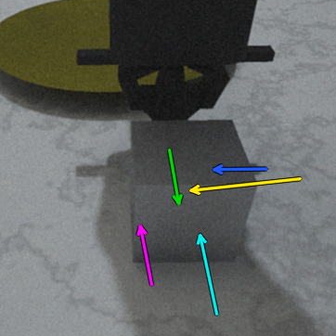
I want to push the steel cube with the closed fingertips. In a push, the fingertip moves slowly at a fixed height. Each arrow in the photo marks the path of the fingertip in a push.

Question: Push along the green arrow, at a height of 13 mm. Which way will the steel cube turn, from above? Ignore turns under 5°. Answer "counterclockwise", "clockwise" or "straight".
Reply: straight

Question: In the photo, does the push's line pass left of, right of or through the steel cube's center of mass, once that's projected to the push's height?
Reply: Through it

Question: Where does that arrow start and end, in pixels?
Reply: From (169, 149) to (178, 203)
